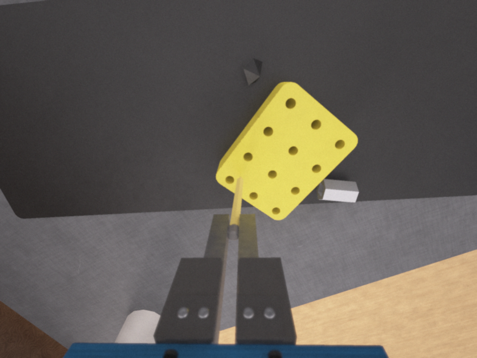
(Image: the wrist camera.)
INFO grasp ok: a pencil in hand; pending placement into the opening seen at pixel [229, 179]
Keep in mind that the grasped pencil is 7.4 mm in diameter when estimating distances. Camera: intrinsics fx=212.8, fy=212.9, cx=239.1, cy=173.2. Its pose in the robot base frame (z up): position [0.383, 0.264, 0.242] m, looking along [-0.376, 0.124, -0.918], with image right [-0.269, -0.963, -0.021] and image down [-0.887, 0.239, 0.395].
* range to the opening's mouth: 22.5 cm
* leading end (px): (240, 177)
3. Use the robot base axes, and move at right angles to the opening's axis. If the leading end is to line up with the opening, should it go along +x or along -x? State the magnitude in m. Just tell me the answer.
0.0016 m -x
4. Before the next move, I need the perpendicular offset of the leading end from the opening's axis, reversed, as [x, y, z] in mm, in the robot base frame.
[-1.6, 12.4, 0.0]
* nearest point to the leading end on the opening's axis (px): (229, 181)
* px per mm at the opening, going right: 0.9
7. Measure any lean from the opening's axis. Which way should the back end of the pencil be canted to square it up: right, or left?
It should be canted right.
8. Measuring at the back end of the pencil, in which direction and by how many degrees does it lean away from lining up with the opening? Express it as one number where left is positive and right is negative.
+2°
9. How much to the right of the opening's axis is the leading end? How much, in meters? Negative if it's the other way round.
0.0110
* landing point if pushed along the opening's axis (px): (240, 175)
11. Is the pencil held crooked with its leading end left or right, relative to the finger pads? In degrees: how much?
2° right
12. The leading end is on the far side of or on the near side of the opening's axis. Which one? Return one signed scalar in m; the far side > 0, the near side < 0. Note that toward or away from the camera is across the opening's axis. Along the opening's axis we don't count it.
-0.0059
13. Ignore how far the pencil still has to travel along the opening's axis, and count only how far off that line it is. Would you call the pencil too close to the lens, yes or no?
Yes
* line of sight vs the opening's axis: 25°
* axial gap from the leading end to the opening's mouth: 0.0030 m
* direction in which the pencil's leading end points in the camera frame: [0.06, -0.40, 0.92]
